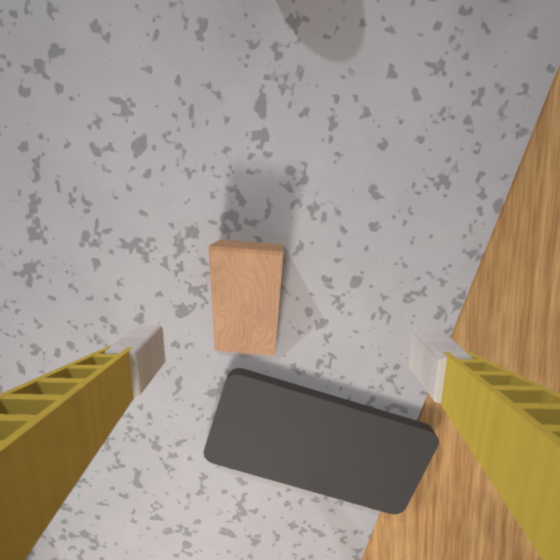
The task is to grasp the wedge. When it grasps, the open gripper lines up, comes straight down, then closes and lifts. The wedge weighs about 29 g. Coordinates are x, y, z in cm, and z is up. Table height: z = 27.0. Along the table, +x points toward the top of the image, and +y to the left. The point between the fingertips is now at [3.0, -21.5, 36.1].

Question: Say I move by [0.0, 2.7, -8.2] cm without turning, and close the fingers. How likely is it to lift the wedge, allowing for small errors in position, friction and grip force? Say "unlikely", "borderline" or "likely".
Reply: likely

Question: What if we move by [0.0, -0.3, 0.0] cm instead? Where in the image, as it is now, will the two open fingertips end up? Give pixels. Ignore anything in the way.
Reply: [173, 344] and [418, 348]

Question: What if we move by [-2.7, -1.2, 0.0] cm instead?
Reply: [202, 410] and [435, 414]

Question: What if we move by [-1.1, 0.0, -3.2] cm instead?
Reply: [191, 337] and [383, 339]

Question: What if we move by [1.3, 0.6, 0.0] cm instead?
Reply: [143, 309] and [394, 312]
